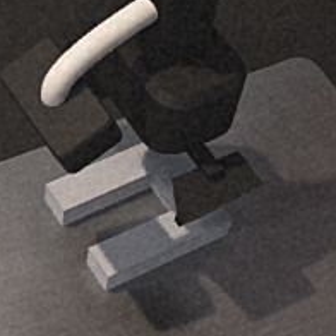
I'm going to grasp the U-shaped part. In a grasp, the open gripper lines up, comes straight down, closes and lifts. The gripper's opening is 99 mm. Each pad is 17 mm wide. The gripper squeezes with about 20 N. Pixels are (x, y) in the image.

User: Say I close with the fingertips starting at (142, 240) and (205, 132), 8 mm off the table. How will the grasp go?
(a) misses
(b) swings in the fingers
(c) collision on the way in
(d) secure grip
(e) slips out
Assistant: c
